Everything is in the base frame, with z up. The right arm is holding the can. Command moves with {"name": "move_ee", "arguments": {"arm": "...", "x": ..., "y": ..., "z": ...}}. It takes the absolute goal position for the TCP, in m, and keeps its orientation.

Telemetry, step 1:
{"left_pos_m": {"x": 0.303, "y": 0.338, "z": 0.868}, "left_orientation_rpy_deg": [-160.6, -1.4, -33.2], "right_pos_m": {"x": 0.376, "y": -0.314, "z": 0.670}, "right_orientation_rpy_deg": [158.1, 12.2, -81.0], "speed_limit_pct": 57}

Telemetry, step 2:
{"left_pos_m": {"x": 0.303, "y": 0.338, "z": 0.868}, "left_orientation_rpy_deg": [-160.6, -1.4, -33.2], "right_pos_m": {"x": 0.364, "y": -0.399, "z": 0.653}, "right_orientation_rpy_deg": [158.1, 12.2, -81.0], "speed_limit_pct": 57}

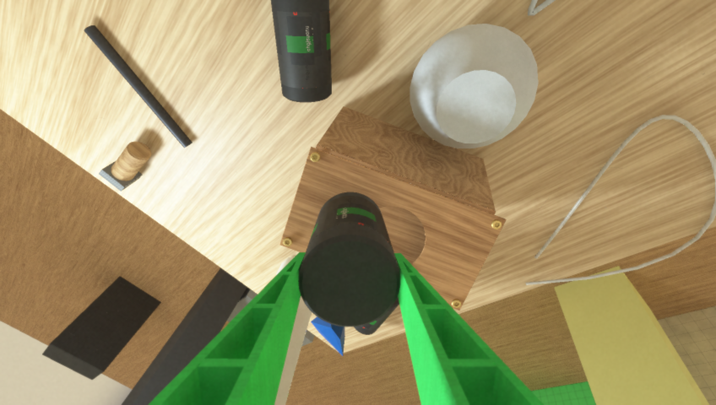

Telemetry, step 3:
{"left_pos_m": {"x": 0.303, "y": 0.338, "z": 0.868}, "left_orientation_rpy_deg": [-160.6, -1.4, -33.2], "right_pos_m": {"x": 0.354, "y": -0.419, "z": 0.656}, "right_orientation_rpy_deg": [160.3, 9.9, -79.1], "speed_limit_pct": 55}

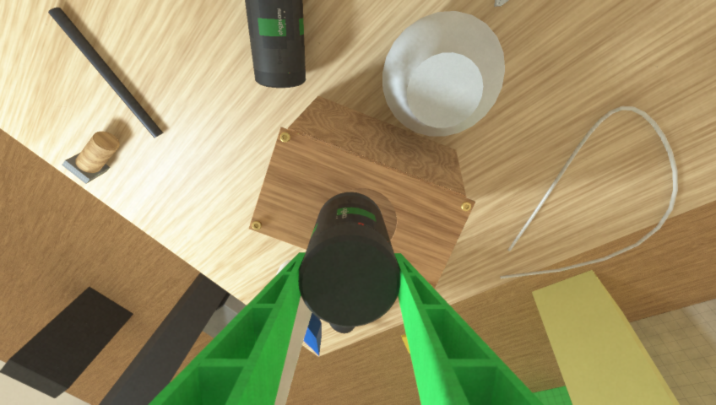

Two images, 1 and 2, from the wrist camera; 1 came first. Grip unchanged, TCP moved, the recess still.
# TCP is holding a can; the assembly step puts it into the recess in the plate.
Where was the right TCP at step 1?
{"x": 0.376, "y": -0.314, "z": 0.670}

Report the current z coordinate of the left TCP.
0.868

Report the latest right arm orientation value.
[160.3, 9.9, -79.1]
